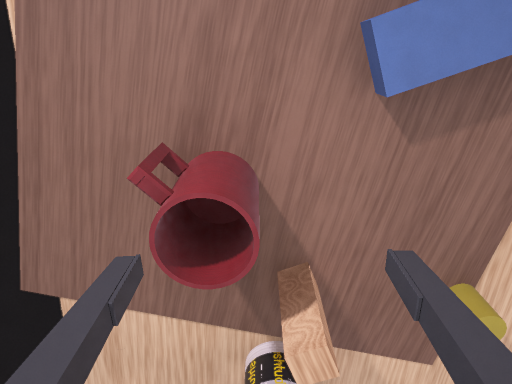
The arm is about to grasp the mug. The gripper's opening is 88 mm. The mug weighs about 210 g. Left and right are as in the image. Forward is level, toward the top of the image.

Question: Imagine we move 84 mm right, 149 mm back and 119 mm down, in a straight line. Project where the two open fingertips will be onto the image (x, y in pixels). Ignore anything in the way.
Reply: [308, 338] and [415, 336]

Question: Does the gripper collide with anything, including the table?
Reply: Yes

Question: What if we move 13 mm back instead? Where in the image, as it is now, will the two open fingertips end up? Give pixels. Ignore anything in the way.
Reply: [146, 294] and [381, 289]

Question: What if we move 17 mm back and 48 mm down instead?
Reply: [174, 240] and [349, 236]

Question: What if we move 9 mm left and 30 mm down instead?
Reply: [143, 225] and [343, 221]

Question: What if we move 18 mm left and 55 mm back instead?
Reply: [116, 375] and [325, 372]
